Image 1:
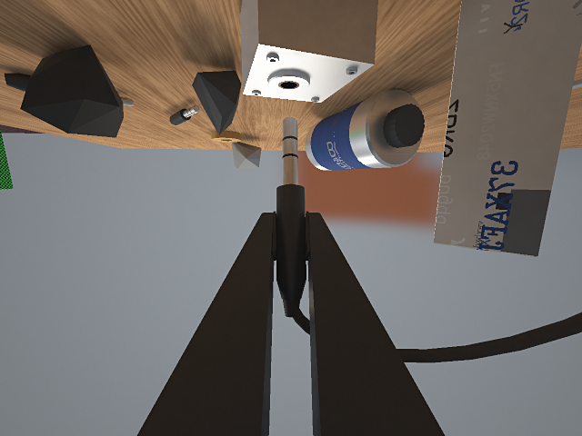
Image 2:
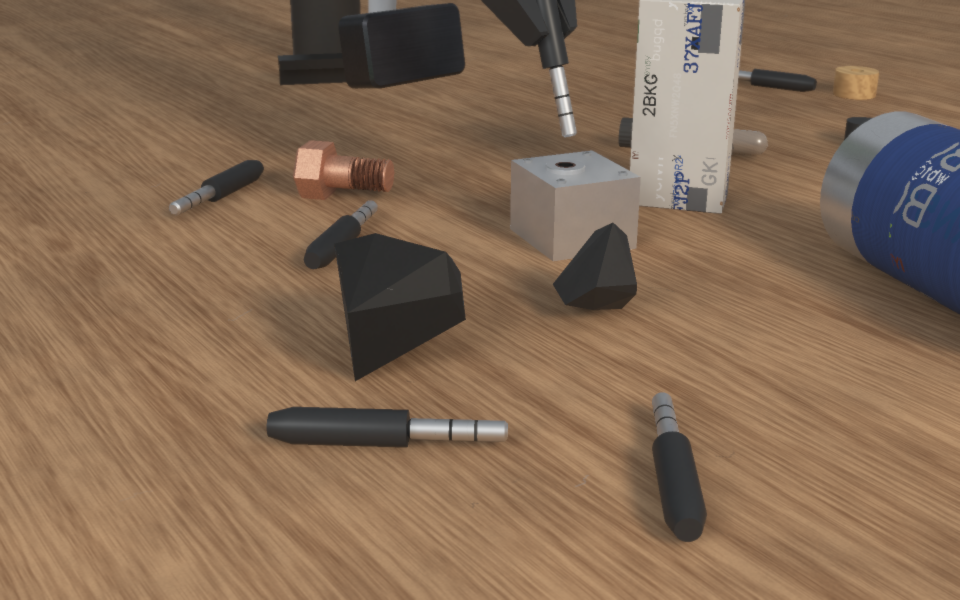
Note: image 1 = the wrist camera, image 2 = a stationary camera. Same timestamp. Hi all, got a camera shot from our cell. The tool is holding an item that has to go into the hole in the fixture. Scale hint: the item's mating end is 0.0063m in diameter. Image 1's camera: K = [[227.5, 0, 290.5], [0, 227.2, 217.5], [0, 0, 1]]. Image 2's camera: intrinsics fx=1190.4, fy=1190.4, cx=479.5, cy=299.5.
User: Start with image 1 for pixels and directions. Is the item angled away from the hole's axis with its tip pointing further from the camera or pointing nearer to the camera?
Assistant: Further
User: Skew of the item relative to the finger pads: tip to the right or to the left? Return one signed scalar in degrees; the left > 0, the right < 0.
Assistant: +1
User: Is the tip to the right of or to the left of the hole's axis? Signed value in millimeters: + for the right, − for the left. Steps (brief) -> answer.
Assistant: Tip at (289,120), hole at (288,85)
Gap along the axis ≈ 12.8 mm
Pushed straight in, it lands at (289,86)
Its miss has a component of 1.1 px to the right
Scale that way ≈ 2.46 px/mm
Offset = 1.1 / 2.46 = 0.4 mm
Final answer: +0.4
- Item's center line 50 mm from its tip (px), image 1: (291,238)
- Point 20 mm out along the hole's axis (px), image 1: (288,137)
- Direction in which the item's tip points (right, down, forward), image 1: [-0.01, -0.99, 0.16]
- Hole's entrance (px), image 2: (565,164)
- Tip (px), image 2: (570,136)
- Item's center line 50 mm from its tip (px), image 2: (546,18)
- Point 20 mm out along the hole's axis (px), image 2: (567,119)
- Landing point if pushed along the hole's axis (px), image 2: (568,165)
